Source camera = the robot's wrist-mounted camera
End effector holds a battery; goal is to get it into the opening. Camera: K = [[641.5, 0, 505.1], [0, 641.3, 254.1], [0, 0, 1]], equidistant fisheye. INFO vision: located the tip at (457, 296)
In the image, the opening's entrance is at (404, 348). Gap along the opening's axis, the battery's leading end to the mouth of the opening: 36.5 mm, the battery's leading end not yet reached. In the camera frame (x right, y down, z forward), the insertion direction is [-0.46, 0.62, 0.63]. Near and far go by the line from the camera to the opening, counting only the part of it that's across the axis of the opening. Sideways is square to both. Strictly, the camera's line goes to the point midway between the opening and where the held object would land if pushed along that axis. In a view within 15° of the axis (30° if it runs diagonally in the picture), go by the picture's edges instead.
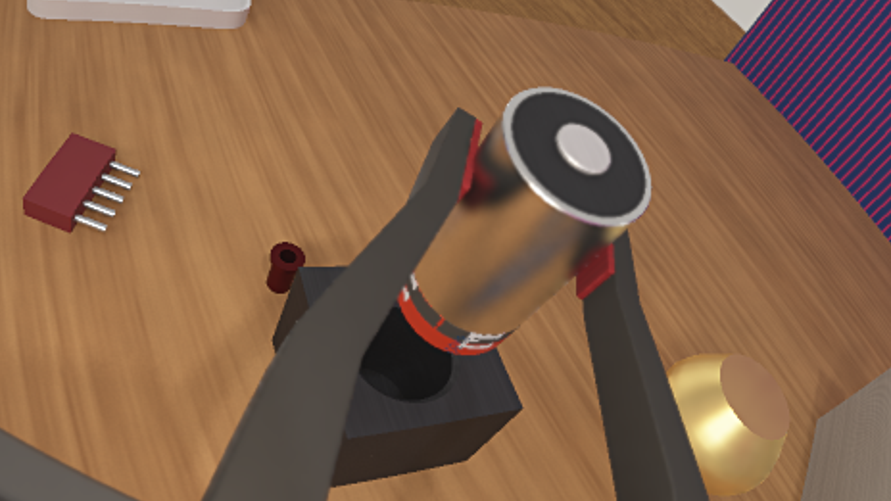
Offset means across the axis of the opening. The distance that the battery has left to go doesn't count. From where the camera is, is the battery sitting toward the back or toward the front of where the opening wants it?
front

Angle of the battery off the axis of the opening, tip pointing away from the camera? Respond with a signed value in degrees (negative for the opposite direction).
10

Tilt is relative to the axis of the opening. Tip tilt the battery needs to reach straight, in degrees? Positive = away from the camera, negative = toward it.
-10°

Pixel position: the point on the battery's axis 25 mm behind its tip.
(499, 247)

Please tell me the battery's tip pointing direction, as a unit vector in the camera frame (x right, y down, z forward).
[-0.44, 0.50, 0.75]

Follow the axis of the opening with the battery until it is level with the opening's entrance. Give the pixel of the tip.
(407, 366)
